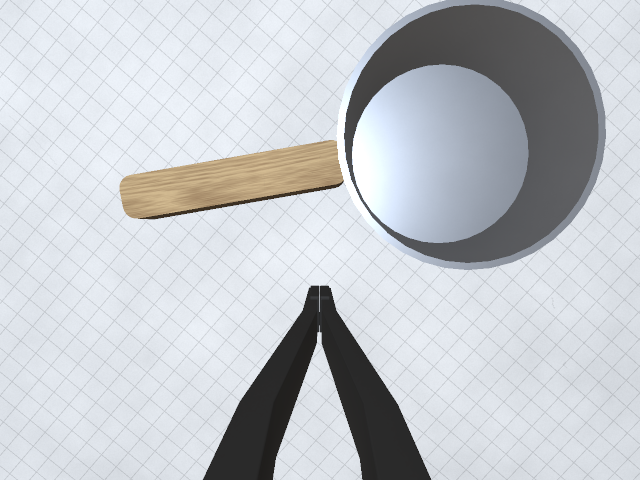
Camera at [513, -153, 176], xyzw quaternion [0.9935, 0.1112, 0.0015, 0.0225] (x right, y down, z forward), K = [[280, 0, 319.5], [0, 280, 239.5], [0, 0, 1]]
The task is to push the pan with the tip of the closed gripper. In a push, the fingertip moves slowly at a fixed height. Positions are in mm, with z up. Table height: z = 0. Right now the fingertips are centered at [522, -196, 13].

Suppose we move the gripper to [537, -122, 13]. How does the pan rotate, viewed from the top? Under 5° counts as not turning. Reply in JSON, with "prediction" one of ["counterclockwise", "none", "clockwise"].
{"prediction": "clockwise"}

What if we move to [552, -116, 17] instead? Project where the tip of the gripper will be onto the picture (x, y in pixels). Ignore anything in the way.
[402, 178]

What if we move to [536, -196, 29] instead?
[344, 315]
